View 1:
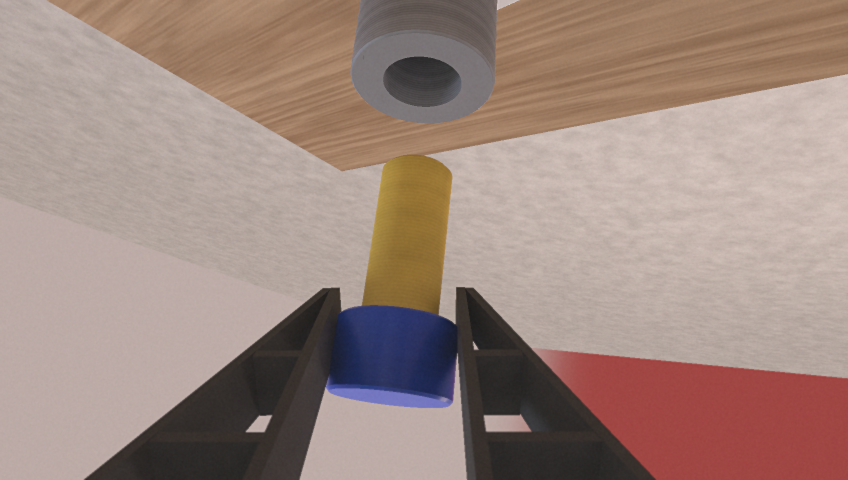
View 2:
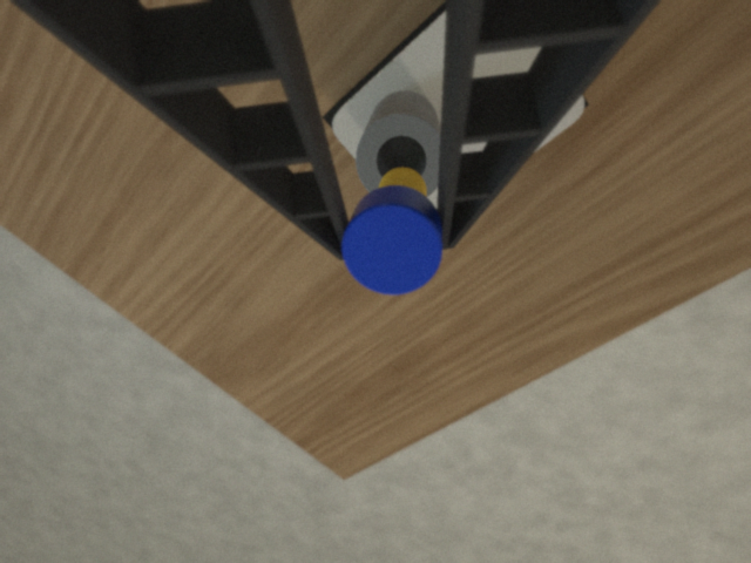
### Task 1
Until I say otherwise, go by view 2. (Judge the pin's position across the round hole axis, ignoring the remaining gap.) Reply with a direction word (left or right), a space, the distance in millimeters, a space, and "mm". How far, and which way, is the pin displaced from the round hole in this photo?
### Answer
right 0.8 mm
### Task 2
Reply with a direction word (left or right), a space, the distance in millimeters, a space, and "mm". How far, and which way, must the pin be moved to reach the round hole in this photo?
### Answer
left 0.8 mm
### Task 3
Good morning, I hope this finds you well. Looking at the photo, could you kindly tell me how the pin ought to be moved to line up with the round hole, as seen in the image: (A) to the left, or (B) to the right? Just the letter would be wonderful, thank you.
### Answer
A
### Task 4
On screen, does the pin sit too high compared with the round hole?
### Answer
No
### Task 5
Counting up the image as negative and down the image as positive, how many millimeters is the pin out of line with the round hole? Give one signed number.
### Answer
+3.9 mm
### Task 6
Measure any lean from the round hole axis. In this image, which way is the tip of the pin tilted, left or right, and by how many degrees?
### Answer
Right, 2 degrees
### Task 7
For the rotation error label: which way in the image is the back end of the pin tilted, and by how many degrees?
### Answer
Left, 2°
